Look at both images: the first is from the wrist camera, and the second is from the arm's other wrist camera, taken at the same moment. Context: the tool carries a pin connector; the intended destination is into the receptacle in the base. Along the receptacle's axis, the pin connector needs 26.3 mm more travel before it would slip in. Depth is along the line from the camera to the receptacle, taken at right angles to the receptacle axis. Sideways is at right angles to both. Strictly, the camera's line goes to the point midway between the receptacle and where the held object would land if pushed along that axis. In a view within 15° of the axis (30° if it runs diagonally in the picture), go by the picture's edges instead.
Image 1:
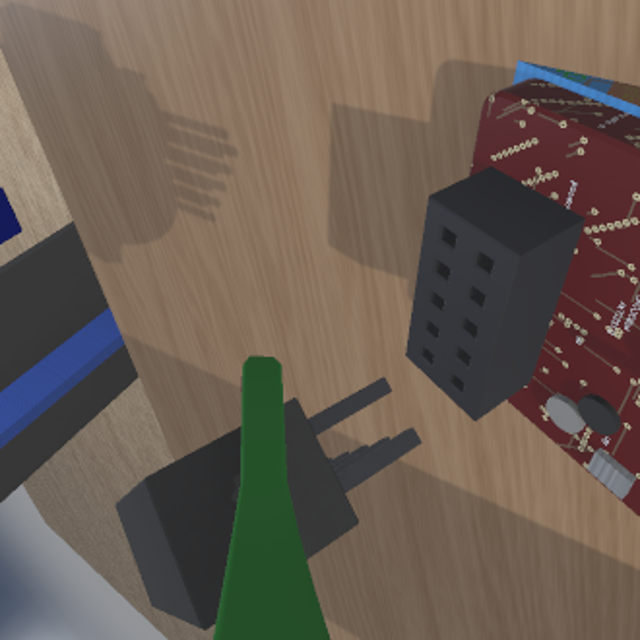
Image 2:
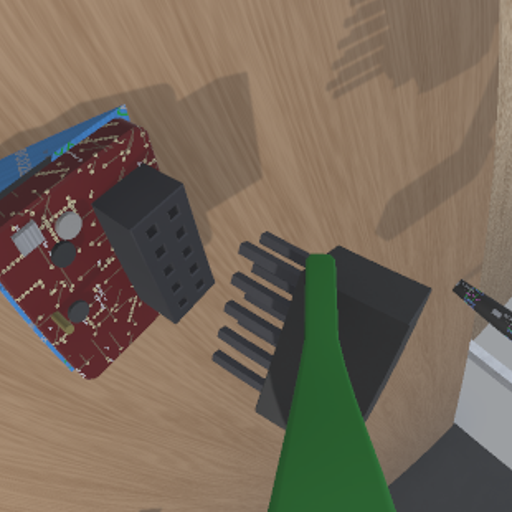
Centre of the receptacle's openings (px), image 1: [451, 314]
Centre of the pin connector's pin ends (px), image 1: [355, 429]
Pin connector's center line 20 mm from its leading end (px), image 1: [257, 488]
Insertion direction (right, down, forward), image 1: [0.85, -0.33, 0.41]
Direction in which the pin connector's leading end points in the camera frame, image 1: [0.85, -0.27, 0.46]
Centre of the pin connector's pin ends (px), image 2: [237, 299]
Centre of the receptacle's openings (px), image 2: [179, 261]
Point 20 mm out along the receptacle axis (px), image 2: [234, 294]
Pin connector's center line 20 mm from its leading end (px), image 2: [310, 341]
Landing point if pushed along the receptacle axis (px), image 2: [160, 252]
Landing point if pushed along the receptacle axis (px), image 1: [462, 359]
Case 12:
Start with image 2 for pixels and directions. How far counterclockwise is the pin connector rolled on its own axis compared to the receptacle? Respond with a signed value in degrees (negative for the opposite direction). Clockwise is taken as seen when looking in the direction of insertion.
-29
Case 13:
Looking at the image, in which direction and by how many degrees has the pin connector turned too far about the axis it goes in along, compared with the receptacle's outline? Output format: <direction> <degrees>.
clockwise 29
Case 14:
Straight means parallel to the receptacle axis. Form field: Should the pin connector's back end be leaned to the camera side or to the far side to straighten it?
The back end should be leaned 4° to the camera side.
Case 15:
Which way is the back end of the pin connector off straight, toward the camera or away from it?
Away from the camera, by 4°.
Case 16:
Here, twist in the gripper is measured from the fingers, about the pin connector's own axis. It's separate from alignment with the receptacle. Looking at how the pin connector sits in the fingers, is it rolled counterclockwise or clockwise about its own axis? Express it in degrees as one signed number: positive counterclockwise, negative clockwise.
-26
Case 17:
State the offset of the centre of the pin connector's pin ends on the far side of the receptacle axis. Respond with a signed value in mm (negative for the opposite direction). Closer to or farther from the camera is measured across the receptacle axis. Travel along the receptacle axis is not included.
-9
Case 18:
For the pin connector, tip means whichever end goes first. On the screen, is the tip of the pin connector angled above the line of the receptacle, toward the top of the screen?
Yes
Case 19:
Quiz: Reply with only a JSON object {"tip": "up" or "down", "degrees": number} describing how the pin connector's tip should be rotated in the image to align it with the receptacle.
{"tip": "down", "degrees": 2}
